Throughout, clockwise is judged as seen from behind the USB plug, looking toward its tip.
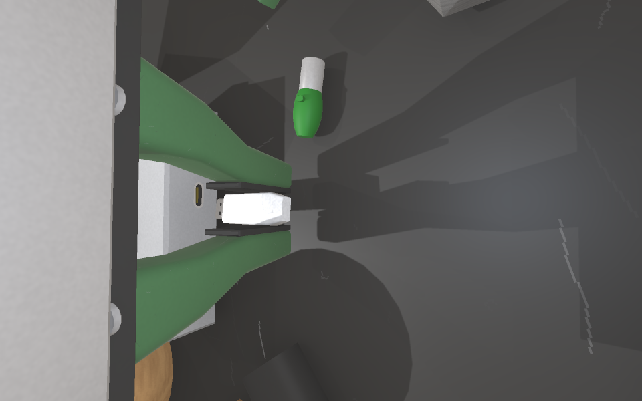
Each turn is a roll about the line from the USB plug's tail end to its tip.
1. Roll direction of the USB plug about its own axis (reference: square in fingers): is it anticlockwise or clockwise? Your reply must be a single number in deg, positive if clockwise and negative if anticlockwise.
5
